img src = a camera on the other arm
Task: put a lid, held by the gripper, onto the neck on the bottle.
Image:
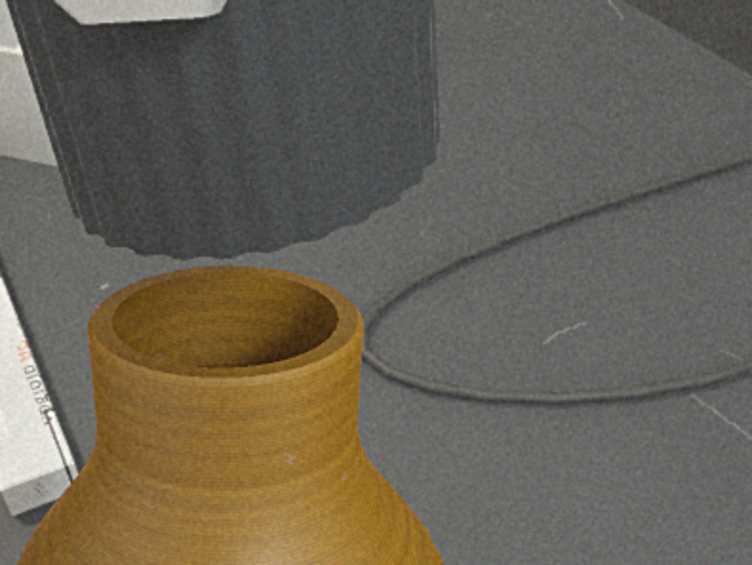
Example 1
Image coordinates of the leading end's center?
(250, 159)
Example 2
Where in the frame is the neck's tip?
(225, 315)
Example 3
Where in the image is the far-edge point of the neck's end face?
(226, 265)
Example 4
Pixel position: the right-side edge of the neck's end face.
(357, 314)
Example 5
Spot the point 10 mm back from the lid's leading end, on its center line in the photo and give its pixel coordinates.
(228, 30)
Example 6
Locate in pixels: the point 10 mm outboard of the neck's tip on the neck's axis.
(223, 201)
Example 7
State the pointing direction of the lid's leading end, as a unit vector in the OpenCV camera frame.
[0.18, 0.73, 0.66]
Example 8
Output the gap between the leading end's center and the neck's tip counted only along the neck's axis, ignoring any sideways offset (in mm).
13 mm
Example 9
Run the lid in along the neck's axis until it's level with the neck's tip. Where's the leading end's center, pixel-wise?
(251, 313)
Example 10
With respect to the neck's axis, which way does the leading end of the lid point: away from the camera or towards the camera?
Away
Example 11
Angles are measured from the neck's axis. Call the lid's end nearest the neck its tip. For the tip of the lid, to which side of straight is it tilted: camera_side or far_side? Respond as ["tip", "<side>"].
["tip", "far_side"]
